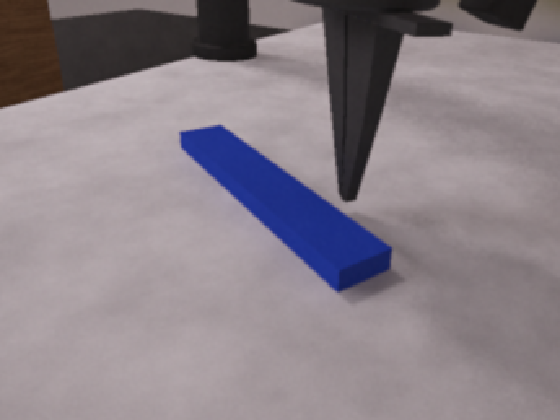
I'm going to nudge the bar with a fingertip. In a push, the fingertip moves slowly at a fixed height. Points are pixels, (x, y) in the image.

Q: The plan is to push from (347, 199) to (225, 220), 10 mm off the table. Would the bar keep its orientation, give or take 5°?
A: No.
